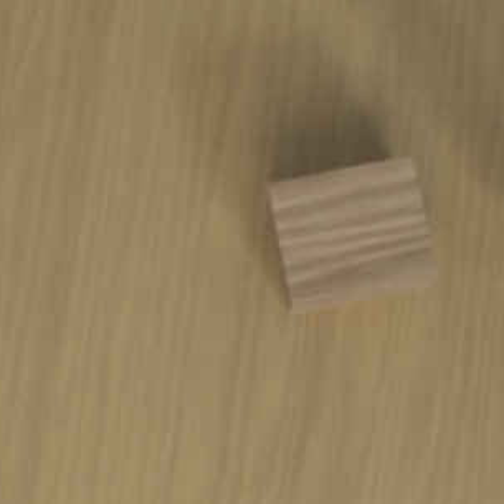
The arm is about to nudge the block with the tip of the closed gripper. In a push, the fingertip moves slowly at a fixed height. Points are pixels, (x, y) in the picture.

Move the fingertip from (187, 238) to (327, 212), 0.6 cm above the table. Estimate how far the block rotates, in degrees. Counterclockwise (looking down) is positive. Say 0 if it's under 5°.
-16

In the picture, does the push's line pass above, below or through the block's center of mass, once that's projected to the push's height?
Above it

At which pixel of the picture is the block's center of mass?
(349, 237)

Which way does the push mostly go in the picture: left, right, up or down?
right
